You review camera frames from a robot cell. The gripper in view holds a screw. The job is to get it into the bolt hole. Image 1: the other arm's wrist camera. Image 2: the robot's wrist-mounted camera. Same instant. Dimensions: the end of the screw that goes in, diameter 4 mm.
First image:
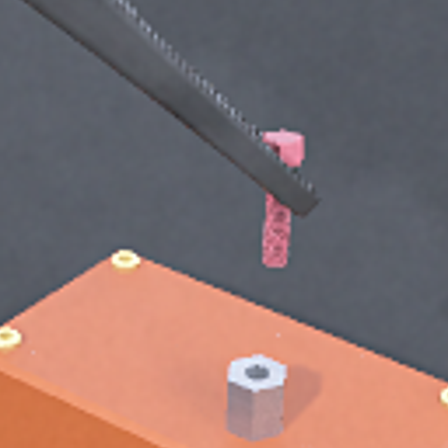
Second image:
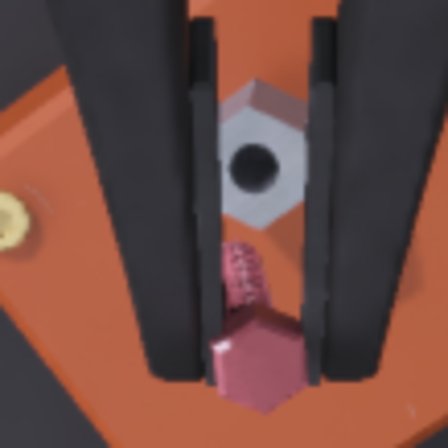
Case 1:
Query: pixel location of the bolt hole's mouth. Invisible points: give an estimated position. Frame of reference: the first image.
[257, 372]
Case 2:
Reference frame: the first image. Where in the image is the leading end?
[275, 262]
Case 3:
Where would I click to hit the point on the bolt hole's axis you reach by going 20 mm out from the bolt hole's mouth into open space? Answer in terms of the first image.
[262, 268]
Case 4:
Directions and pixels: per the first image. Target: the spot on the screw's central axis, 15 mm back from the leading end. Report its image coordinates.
[280, 171]
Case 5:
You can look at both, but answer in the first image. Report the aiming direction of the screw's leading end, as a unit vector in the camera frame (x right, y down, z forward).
[-0.04, 0.93, 0.37]
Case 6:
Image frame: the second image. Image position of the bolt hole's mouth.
[253, 168]
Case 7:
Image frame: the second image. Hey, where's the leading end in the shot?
[235, 264]
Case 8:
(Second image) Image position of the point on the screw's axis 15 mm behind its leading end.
[254, 338]
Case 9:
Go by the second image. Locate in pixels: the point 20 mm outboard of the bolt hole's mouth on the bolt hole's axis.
[236, 235]
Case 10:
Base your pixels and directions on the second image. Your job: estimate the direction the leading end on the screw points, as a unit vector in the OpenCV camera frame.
[-0.10, -0.54, 0.83]
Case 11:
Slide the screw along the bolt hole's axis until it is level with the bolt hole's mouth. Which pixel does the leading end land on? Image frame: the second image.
[253, 192]
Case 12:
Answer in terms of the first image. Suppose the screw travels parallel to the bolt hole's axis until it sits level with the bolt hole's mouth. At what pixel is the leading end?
[268, 370]
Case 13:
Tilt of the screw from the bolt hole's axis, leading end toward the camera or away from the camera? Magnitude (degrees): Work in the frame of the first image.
10 degrees toward
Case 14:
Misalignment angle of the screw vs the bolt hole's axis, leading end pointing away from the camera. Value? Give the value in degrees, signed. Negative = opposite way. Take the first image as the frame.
-10
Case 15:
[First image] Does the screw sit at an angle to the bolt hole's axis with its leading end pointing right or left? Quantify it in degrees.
0 degrees
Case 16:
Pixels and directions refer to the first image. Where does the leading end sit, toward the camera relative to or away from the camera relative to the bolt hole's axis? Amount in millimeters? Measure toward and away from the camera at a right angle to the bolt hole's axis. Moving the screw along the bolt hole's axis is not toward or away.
0.7 mm away
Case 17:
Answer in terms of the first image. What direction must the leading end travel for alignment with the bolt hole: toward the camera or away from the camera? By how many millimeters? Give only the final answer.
0.7 mm toward
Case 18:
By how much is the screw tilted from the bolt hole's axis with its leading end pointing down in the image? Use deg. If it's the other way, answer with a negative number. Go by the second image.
-4
